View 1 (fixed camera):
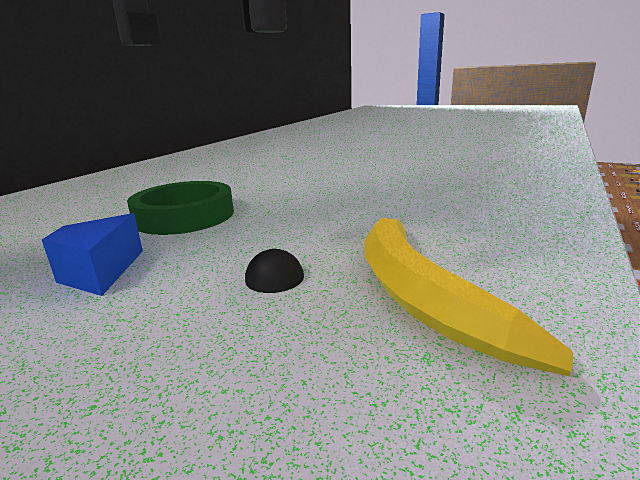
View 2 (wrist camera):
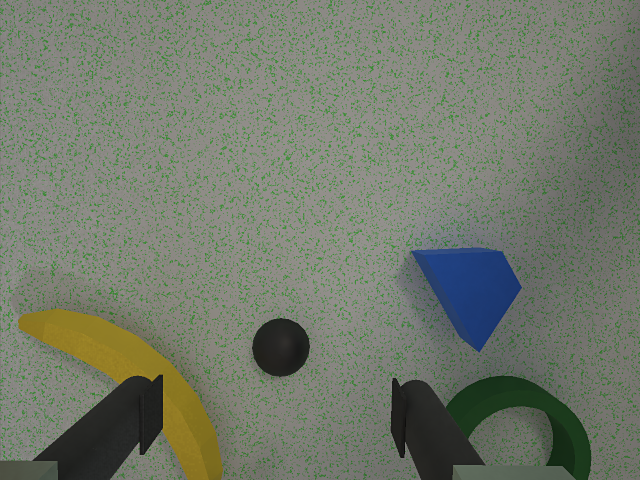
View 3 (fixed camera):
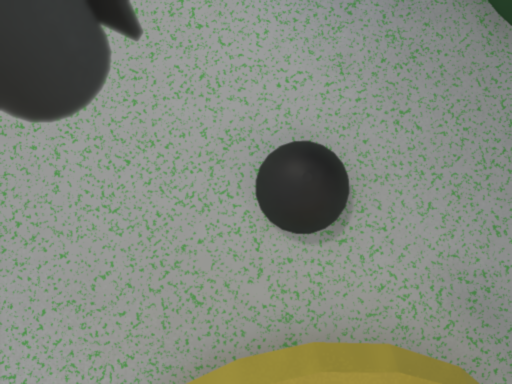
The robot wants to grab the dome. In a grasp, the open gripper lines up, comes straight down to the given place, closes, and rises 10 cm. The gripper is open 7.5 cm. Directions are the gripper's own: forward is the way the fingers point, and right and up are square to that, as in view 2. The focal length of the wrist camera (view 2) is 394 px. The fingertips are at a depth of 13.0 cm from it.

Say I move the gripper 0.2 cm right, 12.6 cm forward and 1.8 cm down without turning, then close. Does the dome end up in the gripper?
No.

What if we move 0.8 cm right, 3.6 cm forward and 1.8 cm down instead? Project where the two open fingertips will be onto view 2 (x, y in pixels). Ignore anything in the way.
[215, 402] and [392, 405]
